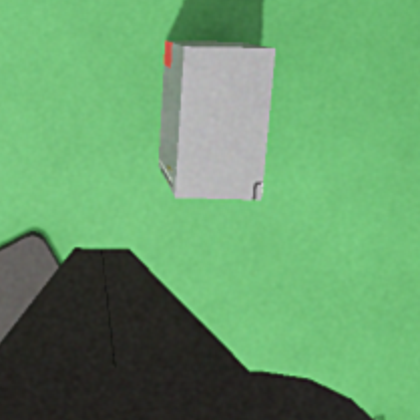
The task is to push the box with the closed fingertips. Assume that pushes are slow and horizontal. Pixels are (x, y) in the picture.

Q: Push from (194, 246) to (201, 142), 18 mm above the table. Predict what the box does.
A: It slides along with almost no turn.
